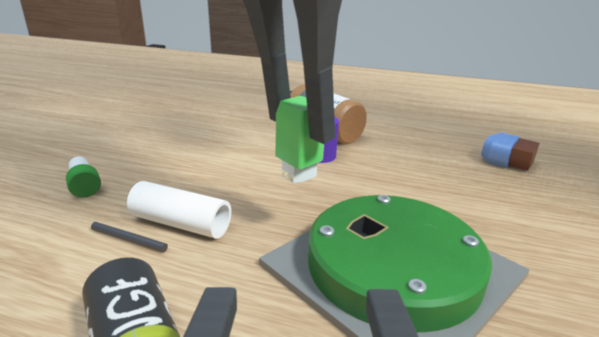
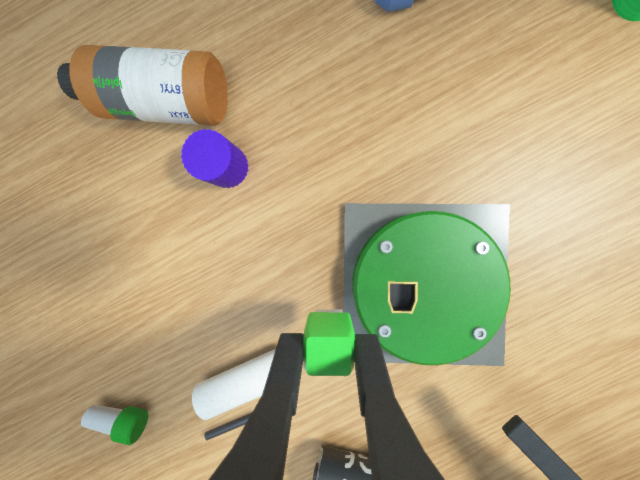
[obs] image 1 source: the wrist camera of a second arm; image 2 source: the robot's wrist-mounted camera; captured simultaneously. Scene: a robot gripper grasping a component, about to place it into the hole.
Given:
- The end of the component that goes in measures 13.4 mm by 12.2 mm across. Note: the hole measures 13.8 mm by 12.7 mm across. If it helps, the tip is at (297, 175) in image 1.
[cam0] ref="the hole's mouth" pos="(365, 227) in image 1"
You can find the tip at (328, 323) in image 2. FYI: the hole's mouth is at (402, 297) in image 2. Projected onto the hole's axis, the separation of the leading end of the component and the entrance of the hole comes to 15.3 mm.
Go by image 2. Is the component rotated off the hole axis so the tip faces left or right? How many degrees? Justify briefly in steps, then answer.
Tip at (328, 323)
30 mm back along its center line: (328, 348)
If it were straight, that would be at (325, 348)
The difference has a component of 3.2 px right
At about 2.78 px/mm, that's 3.2 / 2.78 = 1.2 mm
Its back end leans asin(1.2 / 30) = 2° that way, so its tip points left
Answer: Left, 2 degrees
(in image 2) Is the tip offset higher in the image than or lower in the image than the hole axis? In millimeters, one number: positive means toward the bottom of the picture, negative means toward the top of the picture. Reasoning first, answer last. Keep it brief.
Tip at (328, 323), hole at (402, 297)
Gap along the axis ≈ 15.3 mm
Pushed straight in, it lands at (329, 314)
Its miss has a component of 18.1 px toward the bottom of the picture
Scale that way ≈ 1.98 px/mm
Offset = 18.1 / 1.98 = 9.1 mm
Answer: +9.1
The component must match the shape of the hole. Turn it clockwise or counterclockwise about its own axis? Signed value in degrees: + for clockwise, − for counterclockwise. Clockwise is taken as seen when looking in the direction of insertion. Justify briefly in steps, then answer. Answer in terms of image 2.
Across its tip, its midline runs from (315, 323) to (342, 324)
Matched to the hole, that would run from (315, 323) to (342, 324)
So it's rolled about 0°
Answer: 0
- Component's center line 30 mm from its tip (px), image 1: (301, 117)
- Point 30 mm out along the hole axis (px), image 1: (372, 168)
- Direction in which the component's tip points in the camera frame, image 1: [-0.05, 0.88, 0.47]
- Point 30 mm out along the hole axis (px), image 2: (417, 313)
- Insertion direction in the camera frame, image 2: [0.04, -0.04, 1.00]
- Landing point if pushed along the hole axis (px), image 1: (297, 202)
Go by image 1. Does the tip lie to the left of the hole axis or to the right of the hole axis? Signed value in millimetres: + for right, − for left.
-33.5
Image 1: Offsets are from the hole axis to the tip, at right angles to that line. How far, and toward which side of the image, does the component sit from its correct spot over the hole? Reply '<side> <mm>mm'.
left 33.5mm
